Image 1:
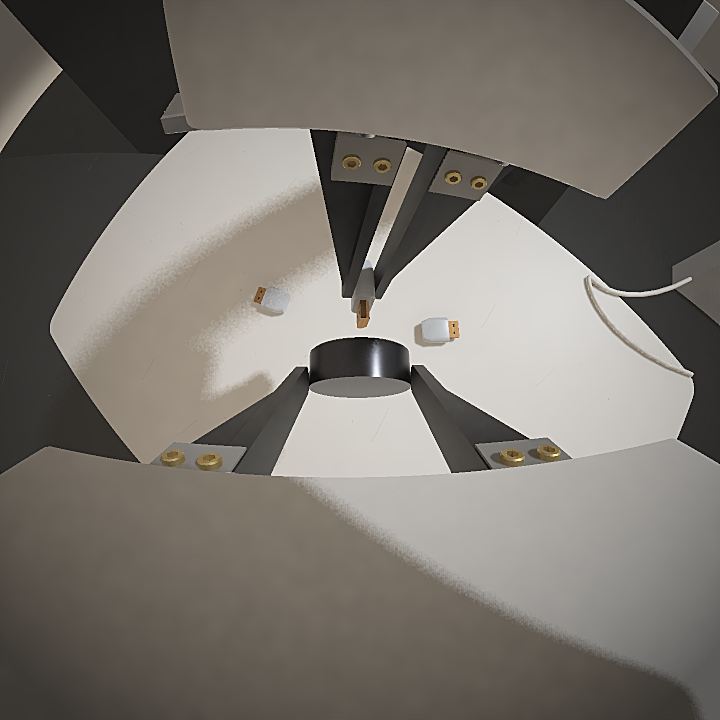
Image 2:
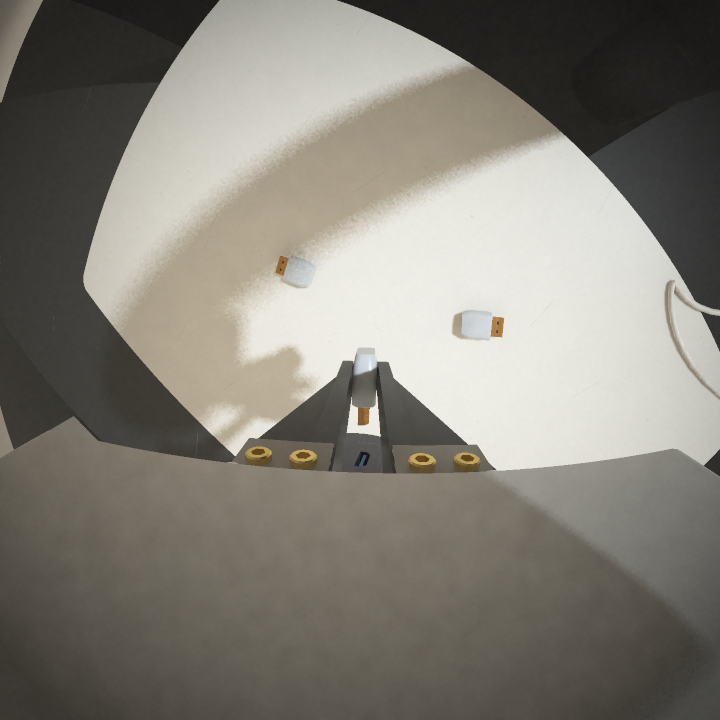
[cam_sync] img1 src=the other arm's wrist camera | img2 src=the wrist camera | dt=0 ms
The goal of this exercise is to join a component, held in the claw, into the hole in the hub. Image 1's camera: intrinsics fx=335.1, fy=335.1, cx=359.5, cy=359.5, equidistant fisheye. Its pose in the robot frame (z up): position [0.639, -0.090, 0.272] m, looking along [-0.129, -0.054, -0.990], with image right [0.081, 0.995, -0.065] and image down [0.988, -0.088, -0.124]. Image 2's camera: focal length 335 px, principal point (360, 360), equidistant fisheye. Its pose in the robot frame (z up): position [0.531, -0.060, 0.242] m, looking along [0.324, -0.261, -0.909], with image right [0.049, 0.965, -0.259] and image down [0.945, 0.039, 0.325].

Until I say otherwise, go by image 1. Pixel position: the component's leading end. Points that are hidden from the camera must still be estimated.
(363, 323)

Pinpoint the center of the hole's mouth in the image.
(368, 349)

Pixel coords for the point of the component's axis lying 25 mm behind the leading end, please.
(361, 276)

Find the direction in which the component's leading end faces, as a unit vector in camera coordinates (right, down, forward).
[0.03, 0.97, -0.25]

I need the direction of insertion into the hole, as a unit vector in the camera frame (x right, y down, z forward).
[0.01, 0.96, -0.29]

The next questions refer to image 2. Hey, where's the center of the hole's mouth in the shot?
(362, 459)

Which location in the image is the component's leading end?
(363, 419)

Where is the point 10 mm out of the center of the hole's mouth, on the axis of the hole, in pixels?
(364, 437)

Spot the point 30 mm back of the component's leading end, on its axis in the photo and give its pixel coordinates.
(365, 351)

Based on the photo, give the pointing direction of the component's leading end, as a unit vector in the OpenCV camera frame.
[-0.02, 0.98, 0.21]

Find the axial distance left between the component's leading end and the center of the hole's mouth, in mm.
15.5 mm

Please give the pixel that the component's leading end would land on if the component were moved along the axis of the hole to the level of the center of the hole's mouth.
(362, 451)

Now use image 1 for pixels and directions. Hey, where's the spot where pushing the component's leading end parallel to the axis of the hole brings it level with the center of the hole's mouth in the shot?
(364, 354)

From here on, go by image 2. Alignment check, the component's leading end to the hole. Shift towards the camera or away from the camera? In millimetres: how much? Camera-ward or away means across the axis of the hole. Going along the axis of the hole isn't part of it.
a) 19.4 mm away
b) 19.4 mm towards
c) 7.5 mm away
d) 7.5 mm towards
d

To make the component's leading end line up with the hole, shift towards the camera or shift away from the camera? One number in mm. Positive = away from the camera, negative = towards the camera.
-7.5

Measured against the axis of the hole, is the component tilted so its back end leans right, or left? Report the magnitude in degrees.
left, 1 degree

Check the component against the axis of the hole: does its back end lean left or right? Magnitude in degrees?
left, 1 degree

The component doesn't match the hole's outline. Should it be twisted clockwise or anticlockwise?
clockwise

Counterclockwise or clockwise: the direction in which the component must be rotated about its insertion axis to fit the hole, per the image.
clockwise

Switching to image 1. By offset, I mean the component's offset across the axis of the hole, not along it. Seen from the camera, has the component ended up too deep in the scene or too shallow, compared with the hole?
Too deep

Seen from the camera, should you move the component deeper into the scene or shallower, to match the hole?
Shallower
